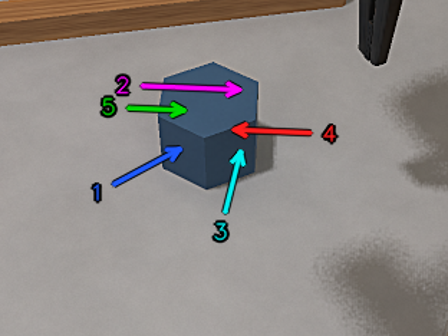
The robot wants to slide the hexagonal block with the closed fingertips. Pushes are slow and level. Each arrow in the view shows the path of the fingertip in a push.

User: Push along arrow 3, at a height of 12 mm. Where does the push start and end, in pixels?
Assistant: From (225, 211) to (240, 152)

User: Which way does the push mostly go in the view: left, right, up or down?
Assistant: up

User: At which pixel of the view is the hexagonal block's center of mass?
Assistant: (209, 125)

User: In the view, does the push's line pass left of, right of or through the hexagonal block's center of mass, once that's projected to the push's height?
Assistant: Right of it

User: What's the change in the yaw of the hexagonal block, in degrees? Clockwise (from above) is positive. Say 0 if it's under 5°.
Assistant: -20
